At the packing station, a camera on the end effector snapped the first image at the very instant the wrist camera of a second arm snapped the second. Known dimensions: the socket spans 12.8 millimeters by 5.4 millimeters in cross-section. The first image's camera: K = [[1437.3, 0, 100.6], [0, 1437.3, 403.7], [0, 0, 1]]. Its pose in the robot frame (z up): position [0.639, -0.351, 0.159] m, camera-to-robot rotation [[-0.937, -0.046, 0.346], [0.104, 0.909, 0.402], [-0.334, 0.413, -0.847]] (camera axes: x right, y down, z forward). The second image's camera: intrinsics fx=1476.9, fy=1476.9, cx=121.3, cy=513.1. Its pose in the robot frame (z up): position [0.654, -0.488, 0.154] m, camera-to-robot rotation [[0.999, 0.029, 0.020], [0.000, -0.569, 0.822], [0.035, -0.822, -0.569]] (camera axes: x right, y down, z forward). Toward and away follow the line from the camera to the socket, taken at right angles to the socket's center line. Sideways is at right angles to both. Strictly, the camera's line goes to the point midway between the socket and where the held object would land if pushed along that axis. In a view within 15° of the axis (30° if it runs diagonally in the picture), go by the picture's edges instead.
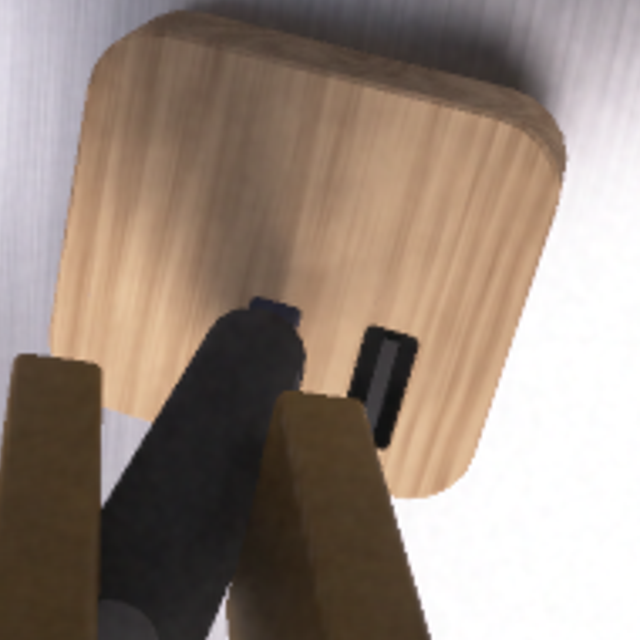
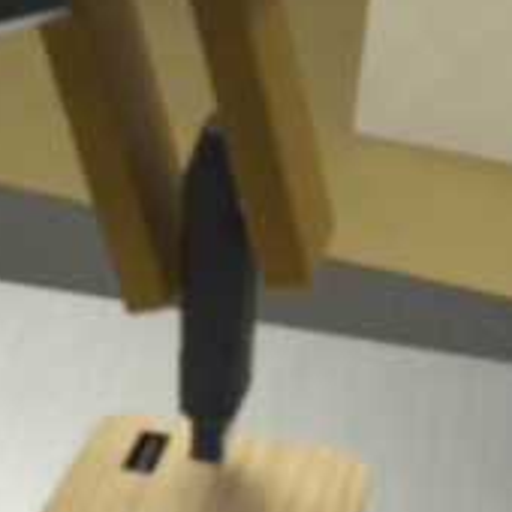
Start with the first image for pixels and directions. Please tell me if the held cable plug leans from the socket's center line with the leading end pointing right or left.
left
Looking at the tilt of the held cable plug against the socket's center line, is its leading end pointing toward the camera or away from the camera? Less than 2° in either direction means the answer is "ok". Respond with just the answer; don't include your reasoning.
ok
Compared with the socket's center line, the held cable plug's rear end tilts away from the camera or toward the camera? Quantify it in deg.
0°
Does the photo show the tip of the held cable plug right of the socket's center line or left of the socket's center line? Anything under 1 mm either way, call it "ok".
left
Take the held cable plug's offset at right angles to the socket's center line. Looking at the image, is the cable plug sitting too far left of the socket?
Yes
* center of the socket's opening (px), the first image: (377, 389)
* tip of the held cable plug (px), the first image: (264, 358)
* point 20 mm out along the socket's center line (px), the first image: (337, 483)
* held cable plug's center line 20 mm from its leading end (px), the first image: (215, 456)
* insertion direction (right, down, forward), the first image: [0.33, -0.41, 0.85]
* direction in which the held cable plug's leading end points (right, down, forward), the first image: [0.30, -0.44, 0.85]
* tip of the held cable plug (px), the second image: (213, 443)
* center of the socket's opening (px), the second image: (146, 451)
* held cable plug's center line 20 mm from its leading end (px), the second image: (218, 324)
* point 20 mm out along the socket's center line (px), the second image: (152, 337)
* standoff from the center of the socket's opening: 5 mm
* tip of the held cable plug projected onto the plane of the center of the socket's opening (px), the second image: (211, 470)
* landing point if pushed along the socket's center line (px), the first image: (275, 340)
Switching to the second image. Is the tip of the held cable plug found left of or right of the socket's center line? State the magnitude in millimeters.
10 mm right
